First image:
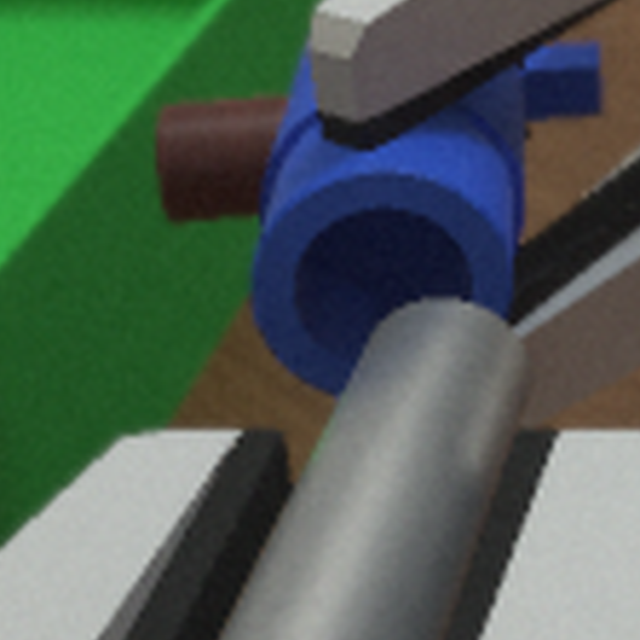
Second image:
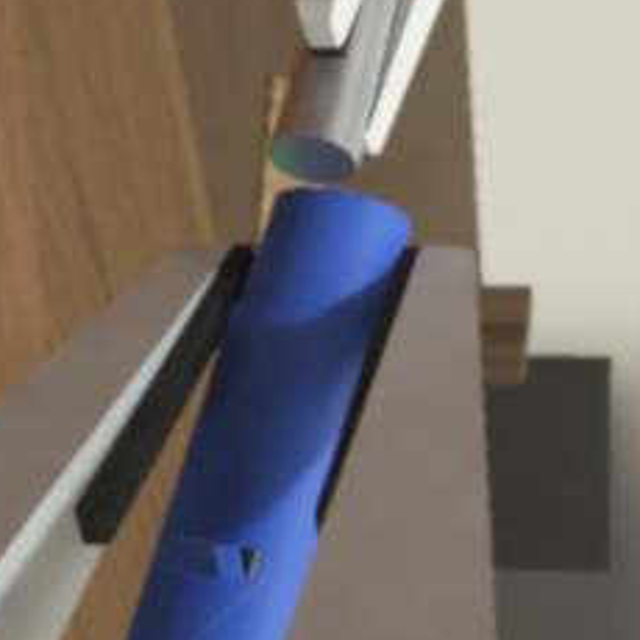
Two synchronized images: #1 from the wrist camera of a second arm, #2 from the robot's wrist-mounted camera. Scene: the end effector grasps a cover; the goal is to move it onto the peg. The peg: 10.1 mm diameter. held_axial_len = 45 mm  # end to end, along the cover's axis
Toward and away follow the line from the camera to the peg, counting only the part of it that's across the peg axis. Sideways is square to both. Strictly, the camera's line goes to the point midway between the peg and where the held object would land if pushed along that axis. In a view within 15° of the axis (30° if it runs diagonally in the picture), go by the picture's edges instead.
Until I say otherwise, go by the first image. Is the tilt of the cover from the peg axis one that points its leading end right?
yes
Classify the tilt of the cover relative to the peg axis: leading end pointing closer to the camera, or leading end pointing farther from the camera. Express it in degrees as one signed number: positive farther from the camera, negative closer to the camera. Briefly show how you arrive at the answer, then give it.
Leading end at (383, 289)
20 mm back along its center line: (400, 169)
If it were straight, that would be at (459, 139)
The difference has a component of 47.1 px farther from the camera
At about 12.63 px/mm, that's 47.1 / 12.63 = 3.7 mm
Its tail end leans asin(3.7 / 20) = 11° that way, so its leading end points closer to the camera
Answer: -11
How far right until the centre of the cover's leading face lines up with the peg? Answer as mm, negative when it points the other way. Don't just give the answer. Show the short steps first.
Leading end at (383, 289), peg at (448, 372)
Gap along the axis ≈ 3.6 mm
Pushed straight on, it lands at (367, 321)
Its miss has a component of 95.5 px left
Scale that way ≈ 17.17 px/mm
Offset = 95.5 / 17.17 = 5.6 mm
Answer: +5.6
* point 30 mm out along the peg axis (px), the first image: (544, 143)
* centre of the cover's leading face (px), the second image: (343, 210)
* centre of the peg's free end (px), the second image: (312, 160)
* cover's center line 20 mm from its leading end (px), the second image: (292, 393)
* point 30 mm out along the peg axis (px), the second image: (237, 432)
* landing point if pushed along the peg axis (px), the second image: (350, 182)
